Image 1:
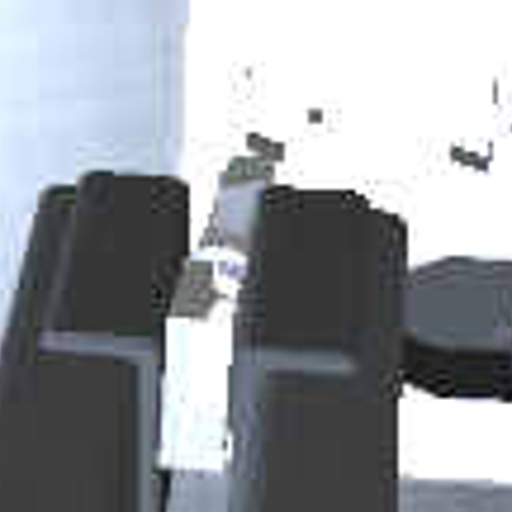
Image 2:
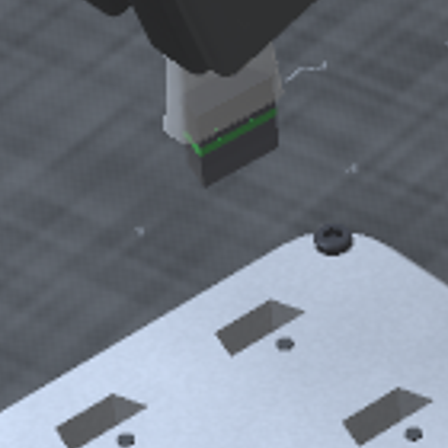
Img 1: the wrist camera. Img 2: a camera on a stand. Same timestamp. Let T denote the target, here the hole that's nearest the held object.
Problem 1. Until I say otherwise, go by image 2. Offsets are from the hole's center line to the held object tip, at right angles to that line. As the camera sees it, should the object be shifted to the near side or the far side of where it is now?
the far side
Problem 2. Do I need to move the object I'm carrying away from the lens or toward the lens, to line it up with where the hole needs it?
I need to move it away from the lens.
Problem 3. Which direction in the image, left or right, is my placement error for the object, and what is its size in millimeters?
Left, 1.3 mm
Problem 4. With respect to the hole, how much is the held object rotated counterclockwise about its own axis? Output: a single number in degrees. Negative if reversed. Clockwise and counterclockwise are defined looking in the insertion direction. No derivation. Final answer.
-0.8
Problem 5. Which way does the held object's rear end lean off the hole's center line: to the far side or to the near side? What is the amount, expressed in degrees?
far side, 1.5°
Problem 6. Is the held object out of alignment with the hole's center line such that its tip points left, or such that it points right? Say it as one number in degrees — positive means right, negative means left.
0.4
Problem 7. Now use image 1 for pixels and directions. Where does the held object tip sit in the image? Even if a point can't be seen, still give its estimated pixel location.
(250, 199)
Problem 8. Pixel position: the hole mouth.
(266, 111)
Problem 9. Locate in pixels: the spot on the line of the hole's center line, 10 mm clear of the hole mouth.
(261, 139)
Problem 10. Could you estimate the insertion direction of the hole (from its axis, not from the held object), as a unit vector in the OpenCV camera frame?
[0.07, -0.27, 0.96]
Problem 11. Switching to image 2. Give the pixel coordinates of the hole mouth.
(255, 325)
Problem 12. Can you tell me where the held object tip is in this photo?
(229, 160)
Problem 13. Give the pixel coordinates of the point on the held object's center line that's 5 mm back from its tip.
(225, 124)
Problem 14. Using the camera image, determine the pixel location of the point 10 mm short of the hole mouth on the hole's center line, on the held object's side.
(249, 257)
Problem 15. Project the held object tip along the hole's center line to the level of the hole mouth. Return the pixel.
(244, 331)
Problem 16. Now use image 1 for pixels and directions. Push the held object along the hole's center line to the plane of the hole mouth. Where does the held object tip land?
(265, 125)
